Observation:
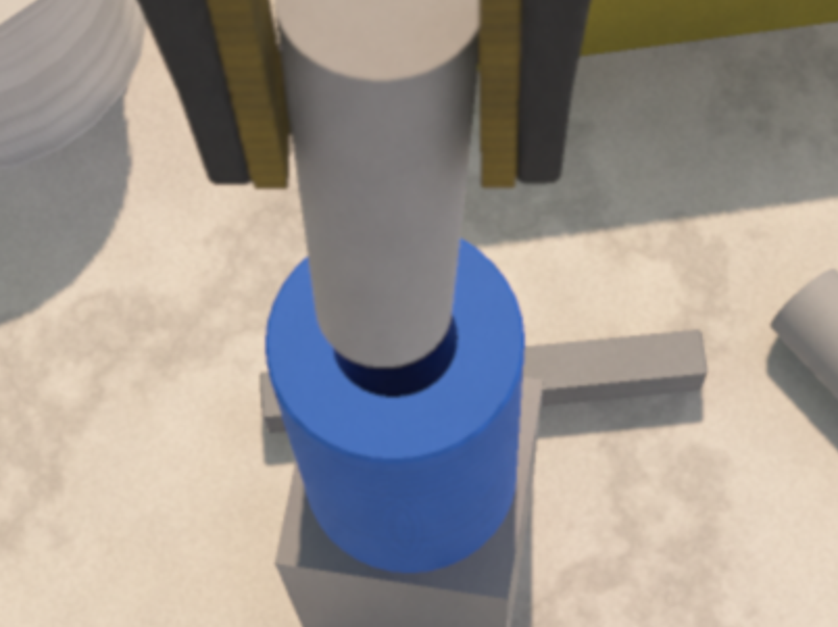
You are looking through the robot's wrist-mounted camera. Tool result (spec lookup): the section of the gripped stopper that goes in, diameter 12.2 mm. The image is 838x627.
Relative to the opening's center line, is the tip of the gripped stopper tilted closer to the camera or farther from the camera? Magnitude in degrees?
closer, 4°

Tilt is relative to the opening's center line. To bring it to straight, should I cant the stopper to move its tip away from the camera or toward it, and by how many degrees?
Tip away from the camera, 4°

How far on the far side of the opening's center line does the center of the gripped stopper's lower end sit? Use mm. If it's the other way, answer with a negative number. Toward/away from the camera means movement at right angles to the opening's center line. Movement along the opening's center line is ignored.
-9.8

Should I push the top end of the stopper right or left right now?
Left

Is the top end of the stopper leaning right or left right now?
Right
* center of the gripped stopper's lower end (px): (383, 306)
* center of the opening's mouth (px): (394, 338)
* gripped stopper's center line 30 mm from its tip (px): (381, 88)
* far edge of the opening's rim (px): (387, 281)
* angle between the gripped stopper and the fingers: 3°
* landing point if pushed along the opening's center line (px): (400, 430)
